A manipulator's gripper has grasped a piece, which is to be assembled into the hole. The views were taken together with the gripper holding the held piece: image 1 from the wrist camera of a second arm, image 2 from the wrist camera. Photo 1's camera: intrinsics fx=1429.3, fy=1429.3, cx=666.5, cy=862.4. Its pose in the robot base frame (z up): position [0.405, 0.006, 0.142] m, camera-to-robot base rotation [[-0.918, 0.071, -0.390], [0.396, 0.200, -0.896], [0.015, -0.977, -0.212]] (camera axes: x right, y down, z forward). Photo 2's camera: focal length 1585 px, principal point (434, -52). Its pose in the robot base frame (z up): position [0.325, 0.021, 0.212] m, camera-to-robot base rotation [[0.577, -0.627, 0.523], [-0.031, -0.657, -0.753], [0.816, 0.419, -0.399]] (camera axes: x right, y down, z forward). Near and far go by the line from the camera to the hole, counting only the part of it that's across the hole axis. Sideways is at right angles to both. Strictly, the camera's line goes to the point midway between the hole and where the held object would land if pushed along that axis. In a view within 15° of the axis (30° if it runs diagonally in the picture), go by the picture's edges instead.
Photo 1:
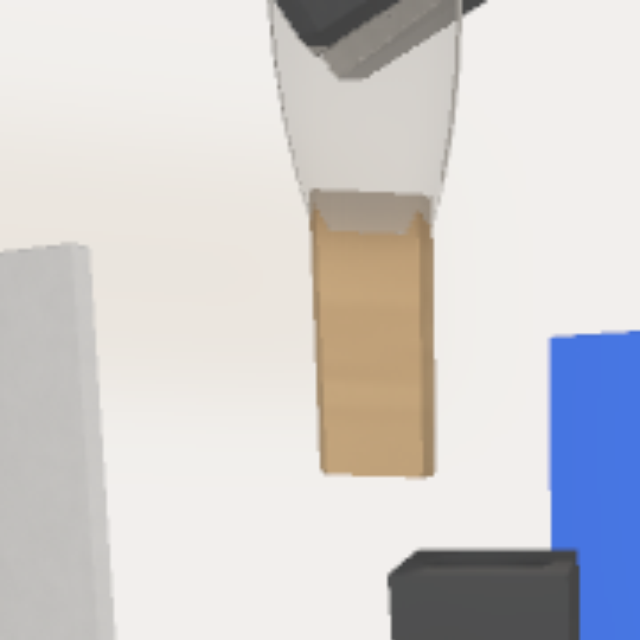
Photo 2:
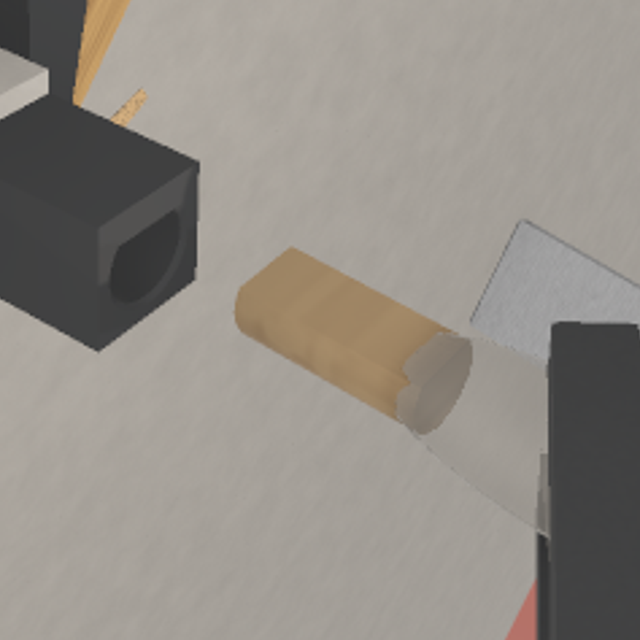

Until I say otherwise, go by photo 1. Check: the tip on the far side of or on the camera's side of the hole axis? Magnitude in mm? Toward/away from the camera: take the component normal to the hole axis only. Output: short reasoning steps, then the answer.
Photo 1: tip at (378, 474), hole at (488, 561)
Photo 2: tip at (264, 287), hole at (149, 255)
Let g be the gap along the axis, d the offset away from photo 1's camera, and s the offset to the right in photo 1
s ≈ -8.8 mm
In photo 1 it looks 7.6 mm out along the axis: 0.99 g + 0.14 d + 0.01 s = 7.6
In photo 2 it looks -2.2 mm across the axis (down is positive): 0.59 d + 0.81 s = -2.2
Solving: g = 6.6 mm, d = 8.4 mm
Final answer: 8.4 mm to the far side

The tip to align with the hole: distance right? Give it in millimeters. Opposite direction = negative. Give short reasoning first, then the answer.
Tip at (378, 474), hole at (488, 561)
Gap along the axis ≈ 6.5 mm
Pushed straight in, it lands at (383, 550)
Its miss has a component of 103.7 px left
Scale that way ≈ 11.75 px/mm
Offset = 103.7 / 11.75 = 8.8 mm
Final answer: 8.8

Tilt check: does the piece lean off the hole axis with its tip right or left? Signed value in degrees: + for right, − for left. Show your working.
Tip at (378, 474)
30 mm back along its center line: (368, 86)
If it were straight, that would be at (352, 84)
The difference has a component of 15.1 px right
At about 12.78 px/mm, that's 15.1 / 12.78 = 1.2 mm
Its rear end leans asin(1.2 / 30) = 2° that way, so its tip points left
Final answer: -2

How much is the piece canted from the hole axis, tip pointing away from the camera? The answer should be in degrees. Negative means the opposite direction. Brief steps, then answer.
If it were straight, the piece would be seen about 85° from end-on
It's seen about 86° from end-on
Its rear end leans 86 - 85 = 1° away from the camera, so its tip points towards the camera
Final answer: -1
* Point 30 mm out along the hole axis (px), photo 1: (471, 165)
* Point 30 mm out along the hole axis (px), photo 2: (410, 386)
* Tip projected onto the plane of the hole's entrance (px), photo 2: (214, 262)
